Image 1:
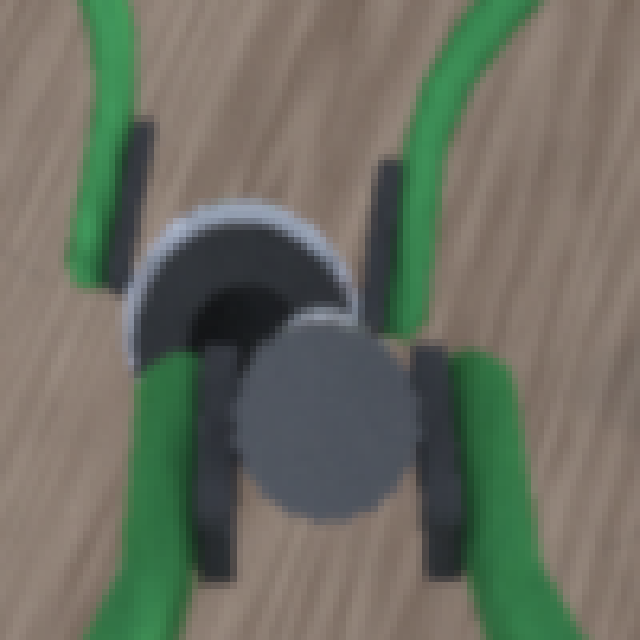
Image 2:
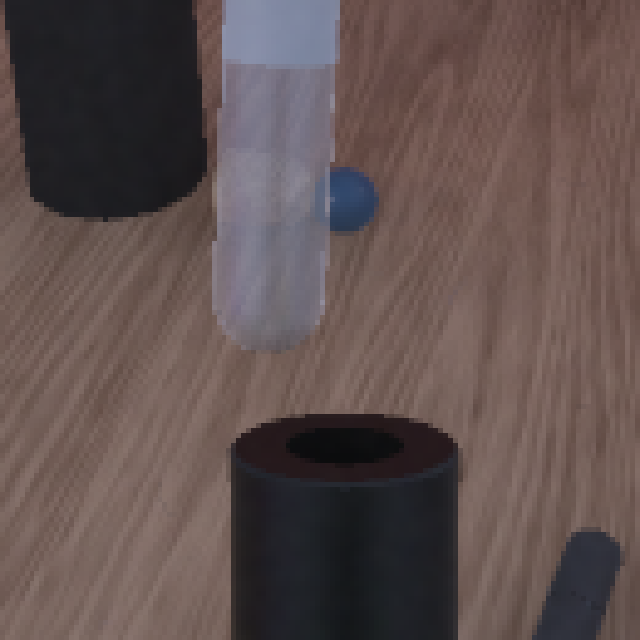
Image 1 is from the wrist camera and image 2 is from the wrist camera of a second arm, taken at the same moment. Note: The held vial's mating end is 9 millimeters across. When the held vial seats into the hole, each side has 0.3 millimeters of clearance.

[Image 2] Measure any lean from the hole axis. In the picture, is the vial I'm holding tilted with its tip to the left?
Yes

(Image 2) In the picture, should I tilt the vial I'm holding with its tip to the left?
No

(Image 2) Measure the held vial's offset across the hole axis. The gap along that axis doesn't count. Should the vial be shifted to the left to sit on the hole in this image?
No

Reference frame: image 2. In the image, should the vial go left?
No
